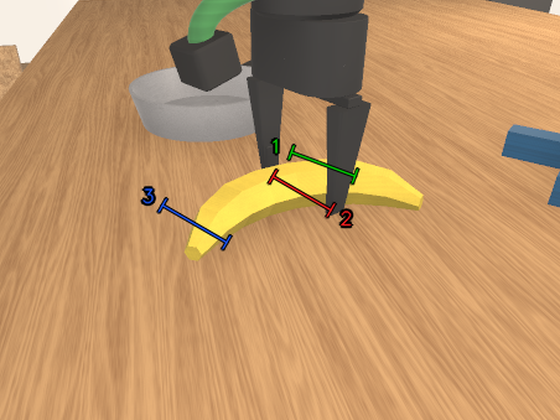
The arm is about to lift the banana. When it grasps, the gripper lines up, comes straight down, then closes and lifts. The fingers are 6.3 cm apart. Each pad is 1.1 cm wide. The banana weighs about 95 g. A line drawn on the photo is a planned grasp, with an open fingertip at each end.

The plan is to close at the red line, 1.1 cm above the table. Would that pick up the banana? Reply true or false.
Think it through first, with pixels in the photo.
Open fingertips: [272, 176] and [330, 210]
Way in: clear.
The fingers overlap it by 1.8 cm from their tips.
Width at the pads: 3.8 cm
Once gripped, the pads press on it about 15° from head-on.
Weight: about 95 g
Center of mass: [296, 193], 1.2 cm horizontally from the middle of where it's gripped
The pads can hold that.
Answer: true
